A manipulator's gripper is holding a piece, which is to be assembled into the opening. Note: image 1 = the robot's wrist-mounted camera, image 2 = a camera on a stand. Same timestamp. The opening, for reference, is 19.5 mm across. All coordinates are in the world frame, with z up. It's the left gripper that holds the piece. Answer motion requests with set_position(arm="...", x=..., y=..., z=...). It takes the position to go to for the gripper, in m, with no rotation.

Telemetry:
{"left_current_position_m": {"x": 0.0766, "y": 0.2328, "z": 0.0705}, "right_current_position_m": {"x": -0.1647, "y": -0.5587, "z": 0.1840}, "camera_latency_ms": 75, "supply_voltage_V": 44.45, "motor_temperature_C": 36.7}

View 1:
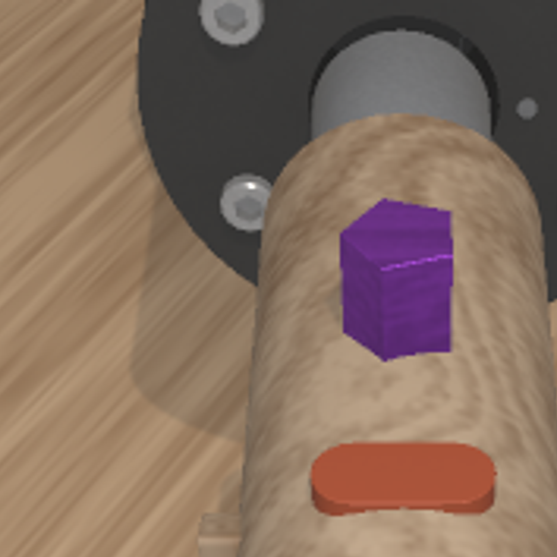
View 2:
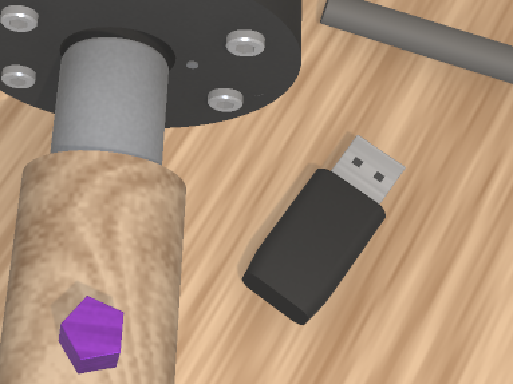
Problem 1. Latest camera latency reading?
75 ms

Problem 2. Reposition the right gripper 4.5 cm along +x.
set_position(arm="right", x=-0.1197, y=-0.5587, z=0.1840)
